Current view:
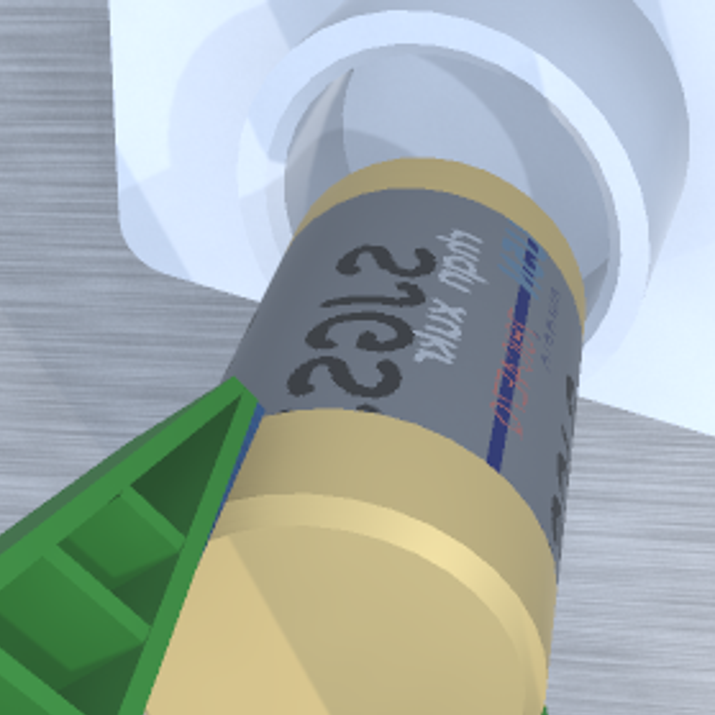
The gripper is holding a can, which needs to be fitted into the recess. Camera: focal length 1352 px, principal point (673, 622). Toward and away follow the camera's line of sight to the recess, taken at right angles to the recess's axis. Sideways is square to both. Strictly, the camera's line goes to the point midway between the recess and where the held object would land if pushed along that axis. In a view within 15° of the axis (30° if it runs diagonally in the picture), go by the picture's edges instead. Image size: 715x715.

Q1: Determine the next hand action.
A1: Tilt the can's rear end 7° to the left and 6° further from the camera, pivoting on its leading end. Move the can 4.4 mm to the left and 3.9 mm nearer to the camera. Then push it straight in.
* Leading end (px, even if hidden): (439, 296)
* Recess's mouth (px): (441, 232)
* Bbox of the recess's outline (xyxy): [279, 60, 606, 378]
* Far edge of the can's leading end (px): (379, 392)
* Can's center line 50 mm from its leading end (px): (381, 501)
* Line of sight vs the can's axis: 28°
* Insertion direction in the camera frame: [0.16, -0.65, 0.74]
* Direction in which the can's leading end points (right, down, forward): [0.00, -0.65, 0.76]
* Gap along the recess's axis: 8.4 mm
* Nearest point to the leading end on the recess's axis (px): (424, 258)
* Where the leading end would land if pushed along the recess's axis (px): (455, 269)
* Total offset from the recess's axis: 5.9 mm
